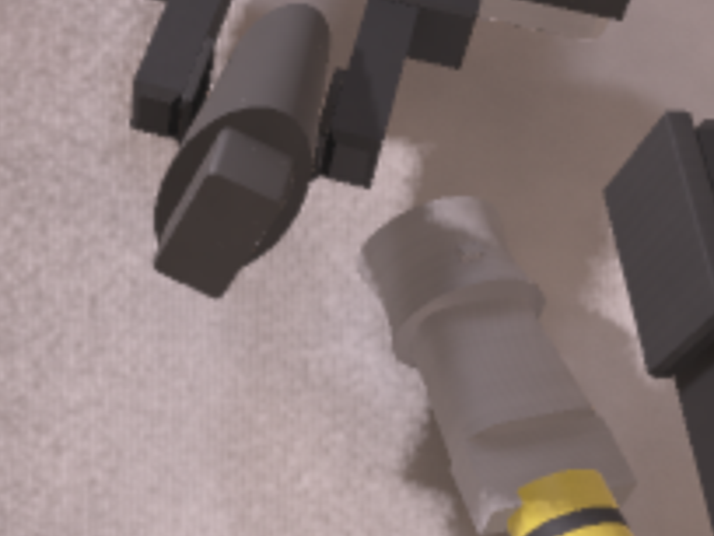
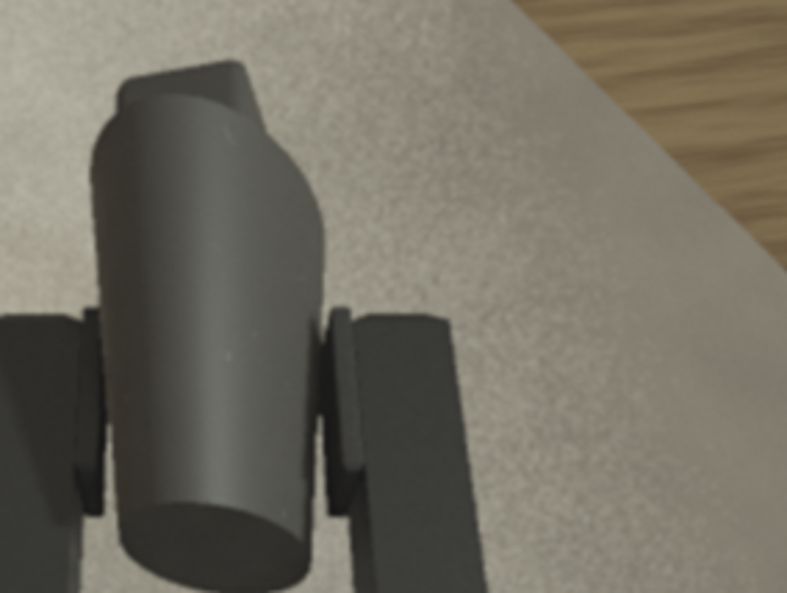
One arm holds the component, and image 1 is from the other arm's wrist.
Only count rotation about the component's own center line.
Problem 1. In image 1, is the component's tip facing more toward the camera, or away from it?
Toward
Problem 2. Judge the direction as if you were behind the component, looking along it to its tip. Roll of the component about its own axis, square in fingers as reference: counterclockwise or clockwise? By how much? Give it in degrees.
Counterclockwise, 15°
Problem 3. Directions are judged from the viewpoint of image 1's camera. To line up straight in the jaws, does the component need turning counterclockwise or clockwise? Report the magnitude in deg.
Counterclockwise, 15°
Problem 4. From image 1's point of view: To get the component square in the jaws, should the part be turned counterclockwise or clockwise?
Counterclockwise
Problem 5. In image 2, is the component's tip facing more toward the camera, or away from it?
Away
